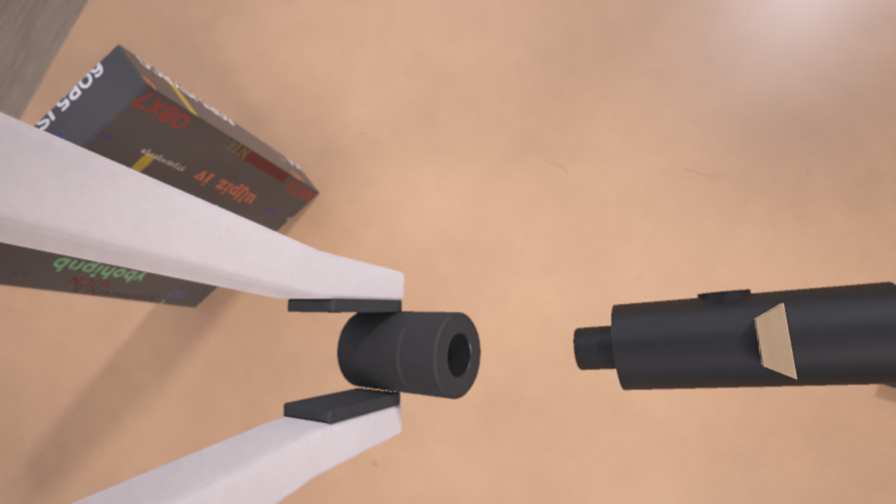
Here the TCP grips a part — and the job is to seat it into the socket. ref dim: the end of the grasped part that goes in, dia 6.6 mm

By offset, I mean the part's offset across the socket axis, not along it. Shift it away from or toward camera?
Toward
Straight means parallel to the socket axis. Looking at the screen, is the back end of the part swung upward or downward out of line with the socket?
upward
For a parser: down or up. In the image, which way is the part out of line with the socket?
up
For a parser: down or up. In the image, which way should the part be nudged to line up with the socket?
down
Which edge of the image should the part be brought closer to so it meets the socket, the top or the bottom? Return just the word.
bottom
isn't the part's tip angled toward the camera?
yes
